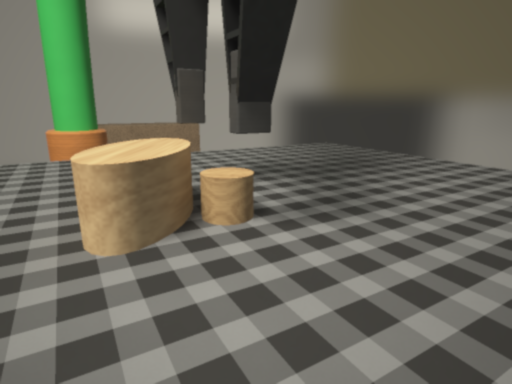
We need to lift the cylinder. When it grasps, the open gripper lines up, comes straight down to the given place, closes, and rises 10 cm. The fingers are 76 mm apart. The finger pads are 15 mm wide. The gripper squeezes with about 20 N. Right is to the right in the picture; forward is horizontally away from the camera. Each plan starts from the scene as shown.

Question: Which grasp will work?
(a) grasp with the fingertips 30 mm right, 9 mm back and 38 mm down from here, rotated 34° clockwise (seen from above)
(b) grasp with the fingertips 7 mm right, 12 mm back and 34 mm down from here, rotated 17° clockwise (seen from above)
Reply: (b)

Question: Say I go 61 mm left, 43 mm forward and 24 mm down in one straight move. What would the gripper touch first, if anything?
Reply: The oval wooden block

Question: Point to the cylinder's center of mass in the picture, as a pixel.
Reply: [227, 194]

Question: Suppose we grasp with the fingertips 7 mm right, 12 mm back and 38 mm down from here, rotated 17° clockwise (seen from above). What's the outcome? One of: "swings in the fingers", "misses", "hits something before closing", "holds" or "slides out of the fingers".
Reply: holds

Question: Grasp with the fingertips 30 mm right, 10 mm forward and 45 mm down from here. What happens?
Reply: The fingers miss it, and close on air.

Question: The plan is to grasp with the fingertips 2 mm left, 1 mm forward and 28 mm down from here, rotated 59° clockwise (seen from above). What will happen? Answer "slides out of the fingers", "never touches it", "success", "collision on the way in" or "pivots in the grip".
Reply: collision on the way in

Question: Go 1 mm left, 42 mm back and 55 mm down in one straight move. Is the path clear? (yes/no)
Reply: no

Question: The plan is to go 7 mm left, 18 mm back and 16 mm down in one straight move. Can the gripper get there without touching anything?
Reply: No.
